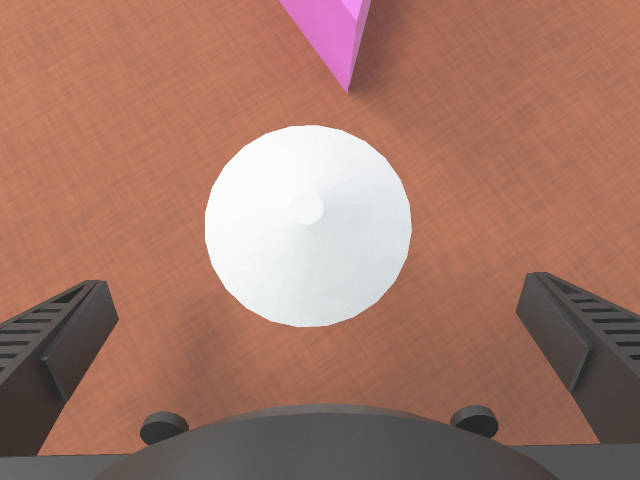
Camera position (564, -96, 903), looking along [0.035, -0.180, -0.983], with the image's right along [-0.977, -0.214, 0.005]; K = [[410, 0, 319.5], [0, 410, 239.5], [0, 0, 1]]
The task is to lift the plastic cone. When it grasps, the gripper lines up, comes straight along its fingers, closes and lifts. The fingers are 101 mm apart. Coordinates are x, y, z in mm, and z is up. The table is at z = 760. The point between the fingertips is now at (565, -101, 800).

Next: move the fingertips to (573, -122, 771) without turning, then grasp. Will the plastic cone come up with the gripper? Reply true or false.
false

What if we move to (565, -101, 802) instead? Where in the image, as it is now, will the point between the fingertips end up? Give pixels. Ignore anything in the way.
(317, 296)

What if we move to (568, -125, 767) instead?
(323, 228)

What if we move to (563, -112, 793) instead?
(333, 260)
